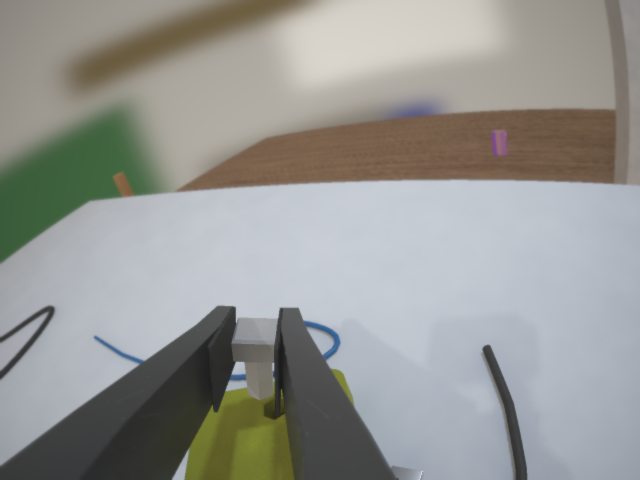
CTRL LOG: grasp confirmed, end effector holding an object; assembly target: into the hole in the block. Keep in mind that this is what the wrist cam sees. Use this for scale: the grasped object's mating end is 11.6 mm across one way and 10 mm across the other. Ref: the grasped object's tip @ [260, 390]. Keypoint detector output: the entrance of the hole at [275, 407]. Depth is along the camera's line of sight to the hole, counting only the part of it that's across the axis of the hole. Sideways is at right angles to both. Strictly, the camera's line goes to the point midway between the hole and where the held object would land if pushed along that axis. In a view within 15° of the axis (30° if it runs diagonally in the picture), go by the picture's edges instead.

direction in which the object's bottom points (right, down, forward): [-0.04, 0.94, 0.34]
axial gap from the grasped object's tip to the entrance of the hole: 13.3 mm
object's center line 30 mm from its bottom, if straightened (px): [228, 341]
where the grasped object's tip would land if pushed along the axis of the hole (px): [272, 408]
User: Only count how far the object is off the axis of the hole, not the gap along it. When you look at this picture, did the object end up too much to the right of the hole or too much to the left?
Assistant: left
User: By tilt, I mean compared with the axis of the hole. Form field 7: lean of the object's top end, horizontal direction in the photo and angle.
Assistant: Right, 21°
